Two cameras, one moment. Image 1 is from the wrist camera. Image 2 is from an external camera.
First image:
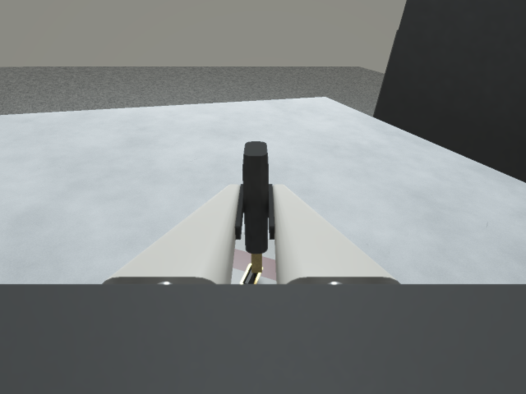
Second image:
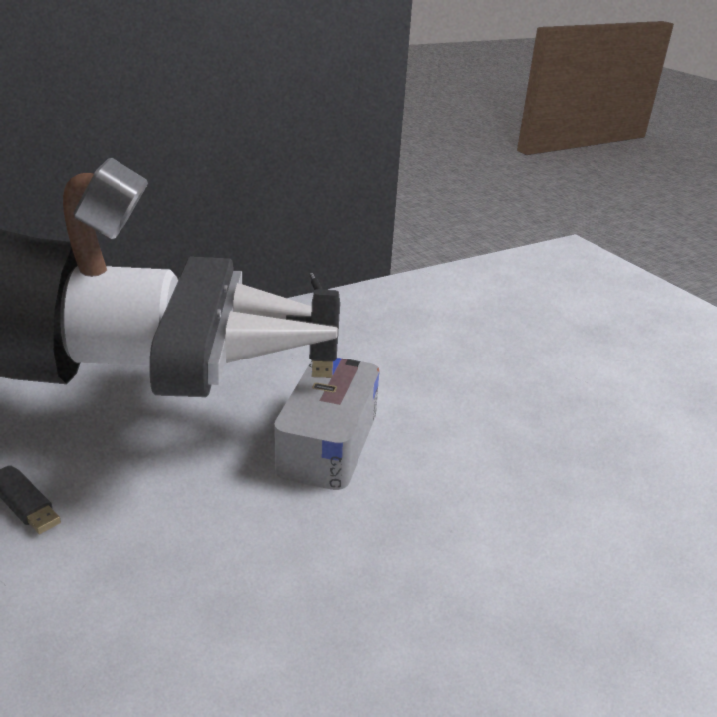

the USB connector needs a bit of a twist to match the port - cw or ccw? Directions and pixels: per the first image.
cw
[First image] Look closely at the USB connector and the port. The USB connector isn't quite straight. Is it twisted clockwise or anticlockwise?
anticlockwise
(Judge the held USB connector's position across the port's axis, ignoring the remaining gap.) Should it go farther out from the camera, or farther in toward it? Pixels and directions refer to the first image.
Farther out from the camera, 1.7 mm.
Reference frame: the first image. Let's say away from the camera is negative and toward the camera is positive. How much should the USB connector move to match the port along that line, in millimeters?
-1.7 mm
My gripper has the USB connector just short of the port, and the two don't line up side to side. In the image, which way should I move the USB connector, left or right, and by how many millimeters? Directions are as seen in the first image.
Left, 1.9 mm
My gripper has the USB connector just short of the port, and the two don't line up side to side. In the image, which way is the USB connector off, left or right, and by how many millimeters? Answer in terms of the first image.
Right, 1.9 mm
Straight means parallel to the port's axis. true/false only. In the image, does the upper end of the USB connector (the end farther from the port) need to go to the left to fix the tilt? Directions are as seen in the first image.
false
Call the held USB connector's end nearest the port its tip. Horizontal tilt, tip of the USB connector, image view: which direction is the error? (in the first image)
Right
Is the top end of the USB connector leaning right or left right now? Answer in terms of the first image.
Left
